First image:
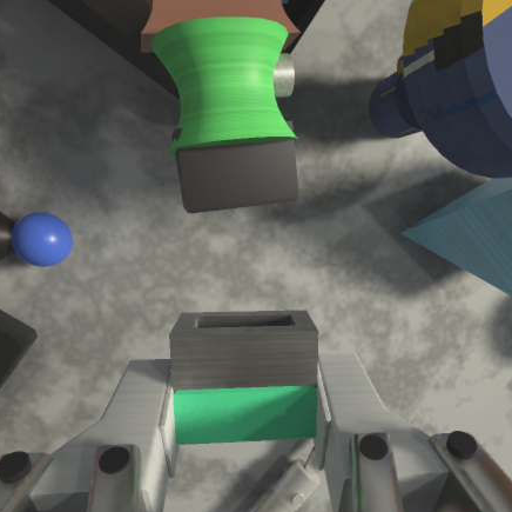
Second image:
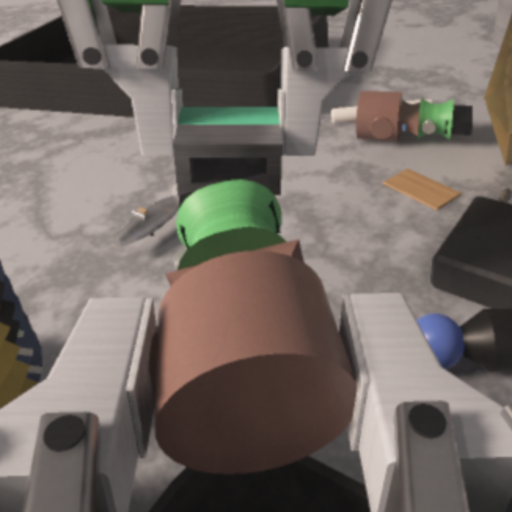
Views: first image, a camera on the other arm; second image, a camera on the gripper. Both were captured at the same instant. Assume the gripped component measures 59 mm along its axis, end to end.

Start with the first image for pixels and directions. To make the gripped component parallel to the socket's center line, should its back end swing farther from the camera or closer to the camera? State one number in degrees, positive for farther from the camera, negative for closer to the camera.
1
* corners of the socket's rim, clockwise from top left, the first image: x=197, y=317, x=291, y=314, x=295, y=325, x=192, y=328
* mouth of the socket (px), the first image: x=244, y=321
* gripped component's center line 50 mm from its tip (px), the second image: x=252, y=369
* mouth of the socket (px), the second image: x=228, y=170
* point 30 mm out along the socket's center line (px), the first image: x=241, y=173
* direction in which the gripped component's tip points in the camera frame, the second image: [-0.17, -0.55, 0.82]
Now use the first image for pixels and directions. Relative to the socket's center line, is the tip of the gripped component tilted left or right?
right
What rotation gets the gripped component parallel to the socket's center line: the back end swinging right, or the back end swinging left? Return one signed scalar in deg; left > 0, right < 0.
-6
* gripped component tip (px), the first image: x=241, y=206
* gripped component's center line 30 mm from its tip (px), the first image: x=217, y=20
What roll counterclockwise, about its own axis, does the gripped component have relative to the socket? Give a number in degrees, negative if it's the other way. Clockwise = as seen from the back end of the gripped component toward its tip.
13
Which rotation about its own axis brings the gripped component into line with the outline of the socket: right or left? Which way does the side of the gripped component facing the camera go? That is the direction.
left
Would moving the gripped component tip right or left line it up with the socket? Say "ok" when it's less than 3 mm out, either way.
ok
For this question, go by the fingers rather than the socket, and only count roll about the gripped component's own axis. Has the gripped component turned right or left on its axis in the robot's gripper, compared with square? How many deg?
right, 13 deg
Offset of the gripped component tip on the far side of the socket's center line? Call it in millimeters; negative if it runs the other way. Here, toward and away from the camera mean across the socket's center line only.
-7.4
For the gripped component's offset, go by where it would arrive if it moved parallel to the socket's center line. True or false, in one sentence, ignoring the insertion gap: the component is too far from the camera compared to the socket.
False, it is not too far from the camera.
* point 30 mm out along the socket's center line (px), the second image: x=225, y=239
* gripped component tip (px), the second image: x=226, y=196
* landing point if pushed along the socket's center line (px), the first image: x=243, y=331
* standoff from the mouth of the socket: 23.7 mm
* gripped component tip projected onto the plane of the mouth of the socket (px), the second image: x=228, y=146
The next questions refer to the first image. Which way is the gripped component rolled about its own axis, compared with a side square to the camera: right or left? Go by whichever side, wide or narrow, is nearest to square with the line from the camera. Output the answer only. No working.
right
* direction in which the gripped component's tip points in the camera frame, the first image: [0.11, 0.96, 0.25]
